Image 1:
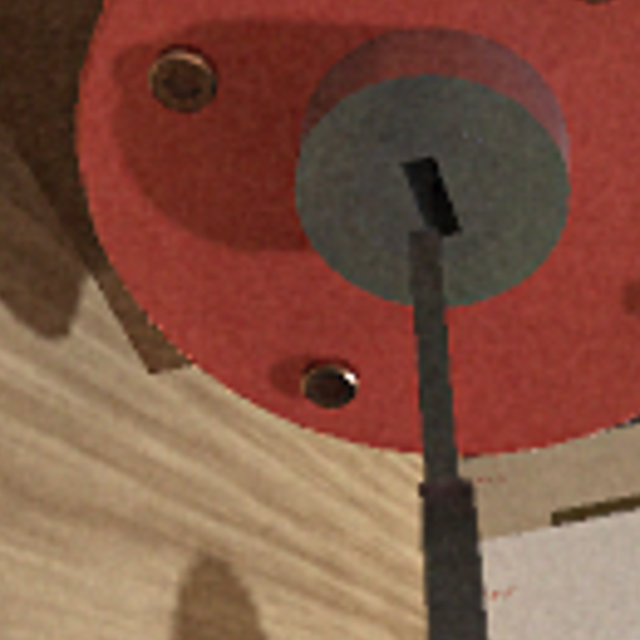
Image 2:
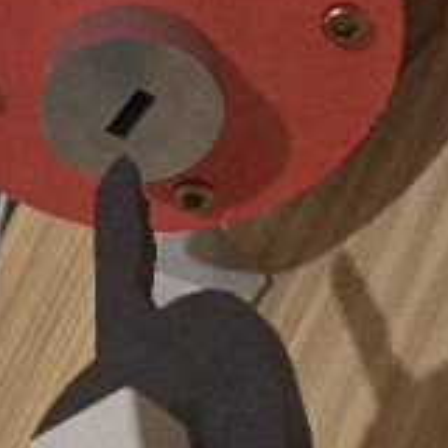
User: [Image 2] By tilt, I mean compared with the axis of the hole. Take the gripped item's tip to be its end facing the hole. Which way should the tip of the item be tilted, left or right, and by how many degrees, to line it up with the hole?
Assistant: Right, 4 degrees
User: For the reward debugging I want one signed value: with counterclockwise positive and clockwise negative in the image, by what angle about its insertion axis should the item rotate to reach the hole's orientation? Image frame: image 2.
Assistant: 17°
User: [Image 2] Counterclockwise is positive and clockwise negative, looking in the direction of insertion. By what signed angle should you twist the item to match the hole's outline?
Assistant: +17°
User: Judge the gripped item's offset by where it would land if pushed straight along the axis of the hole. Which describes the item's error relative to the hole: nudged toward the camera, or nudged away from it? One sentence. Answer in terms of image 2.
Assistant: It's nudged away from the camera.
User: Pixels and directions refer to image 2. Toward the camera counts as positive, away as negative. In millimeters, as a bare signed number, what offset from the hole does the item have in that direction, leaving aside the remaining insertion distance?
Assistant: -1.2
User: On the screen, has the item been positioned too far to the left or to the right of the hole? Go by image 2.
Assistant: It has been positioned too far to the left.
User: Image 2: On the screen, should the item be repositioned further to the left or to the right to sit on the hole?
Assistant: It should be repositioned further to the right.
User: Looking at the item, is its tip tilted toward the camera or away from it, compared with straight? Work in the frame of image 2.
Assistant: away
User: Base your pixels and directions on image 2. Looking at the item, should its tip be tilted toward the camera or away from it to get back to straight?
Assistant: toward
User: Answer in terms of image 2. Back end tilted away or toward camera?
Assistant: toward
